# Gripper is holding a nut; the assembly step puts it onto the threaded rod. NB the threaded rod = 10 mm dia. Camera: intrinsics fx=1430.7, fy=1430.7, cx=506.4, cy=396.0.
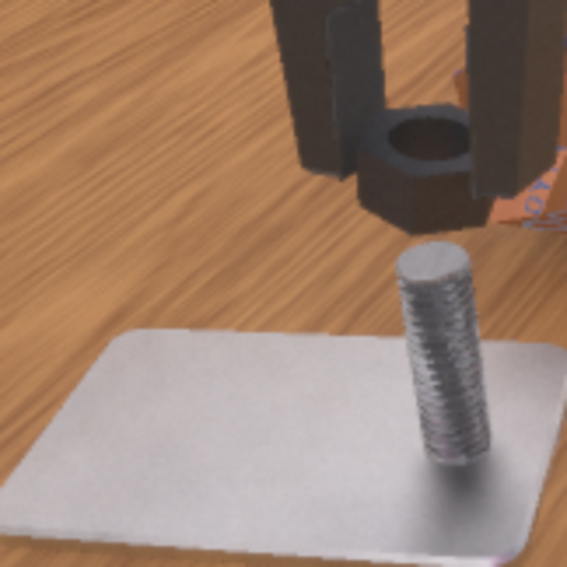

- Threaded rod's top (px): x=432, y=259
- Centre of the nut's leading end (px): x=430, y=198
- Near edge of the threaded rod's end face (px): x=434, y=278
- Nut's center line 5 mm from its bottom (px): x=431, y=163
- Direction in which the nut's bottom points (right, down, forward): [-0.06, 0.76, 0.65]
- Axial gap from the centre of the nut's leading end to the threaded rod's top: 9.5 mm
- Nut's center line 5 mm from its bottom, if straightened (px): x=425, y=161
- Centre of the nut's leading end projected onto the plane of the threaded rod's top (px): x=439, y=264
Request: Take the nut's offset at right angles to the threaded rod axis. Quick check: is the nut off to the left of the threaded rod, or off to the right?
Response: It's off to the right.
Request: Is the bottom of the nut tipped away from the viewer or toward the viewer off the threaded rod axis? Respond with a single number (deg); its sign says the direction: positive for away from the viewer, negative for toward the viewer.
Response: 6
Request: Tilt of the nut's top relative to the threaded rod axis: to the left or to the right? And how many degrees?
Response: Right, 8°
